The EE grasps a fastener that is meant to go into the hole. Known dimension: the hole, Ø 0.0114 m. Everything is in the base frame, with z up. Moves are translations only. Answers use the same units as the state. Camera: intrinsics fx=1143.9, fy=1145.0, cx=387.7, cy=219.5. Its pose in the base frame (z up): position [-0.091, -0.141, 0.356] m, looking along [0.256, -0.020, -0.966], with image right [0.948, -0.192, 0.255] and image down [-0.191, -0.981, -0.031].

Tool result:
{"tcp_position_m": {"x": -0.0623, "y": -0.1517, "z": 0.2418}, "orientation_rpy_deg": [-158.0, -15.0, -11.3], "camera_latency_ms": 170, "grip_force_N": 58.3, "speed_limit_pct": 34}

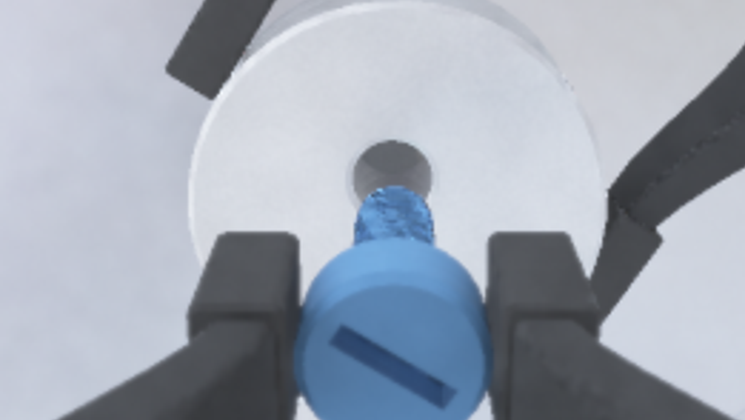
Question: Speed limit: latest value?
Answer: 34%
